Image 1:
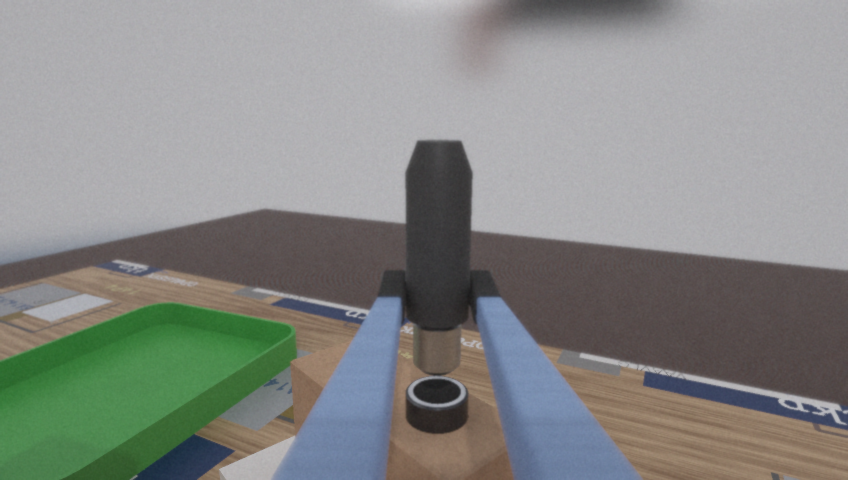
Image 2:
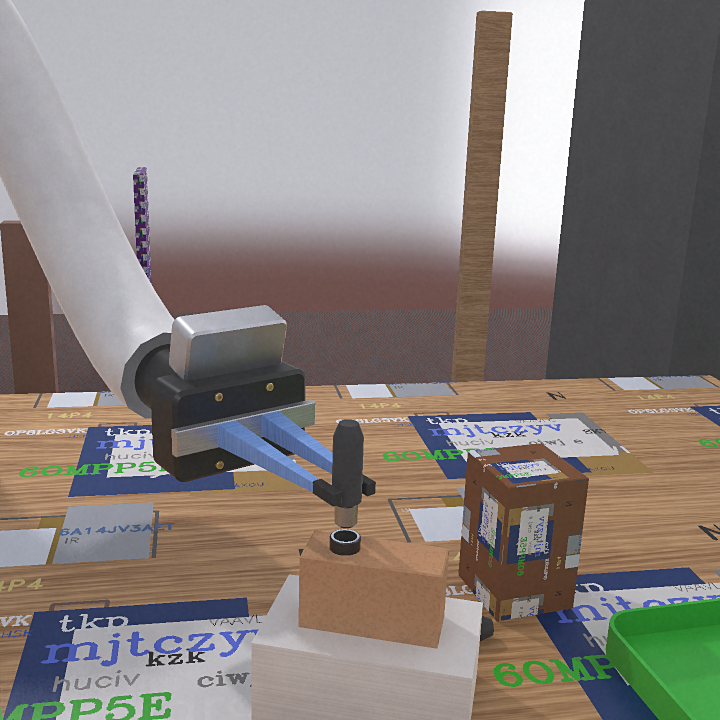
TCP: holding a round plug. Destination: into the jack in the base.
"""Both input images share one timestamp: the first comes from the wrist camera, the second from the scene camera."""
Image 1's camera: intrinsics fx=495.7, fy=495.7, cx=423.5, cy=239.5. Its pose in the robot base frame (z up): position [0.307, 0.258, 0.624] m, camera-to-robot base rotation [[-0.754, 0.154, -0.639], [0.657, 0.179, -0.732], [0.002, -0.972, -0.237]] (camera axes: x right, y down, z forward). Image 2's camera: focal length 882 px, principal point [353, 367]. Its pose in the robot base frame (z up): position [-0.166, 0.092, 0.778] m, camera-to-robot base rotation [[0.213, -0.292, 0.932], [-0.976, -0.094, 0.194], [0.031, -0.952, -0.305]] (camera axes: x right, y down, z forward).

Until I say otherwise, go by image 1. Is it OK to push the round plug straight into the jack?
Yes. It's lined up and straight, so guide it straight in.
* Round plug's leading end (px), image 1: [436, 367]
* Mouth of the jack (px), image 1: [436, 390]
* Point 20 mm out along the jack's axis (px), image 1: [437, 316]
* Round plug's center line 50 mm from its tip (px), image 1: [439, 165]
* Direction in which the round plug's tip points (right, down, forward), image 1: [0.00, 0.97, 0.24]
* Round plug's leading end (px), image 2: [345, 524]
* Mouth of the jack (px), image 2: [345, 536]
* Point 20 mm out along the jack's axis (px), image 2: [346, 500]
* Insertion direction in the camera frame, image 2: [-0.03, 0.95, 0.31]
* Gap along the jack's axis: 6.4 mm
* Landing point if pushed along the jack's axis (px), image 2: [345, 535]
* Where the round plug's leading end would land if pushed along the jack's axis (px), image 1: [436, 390]
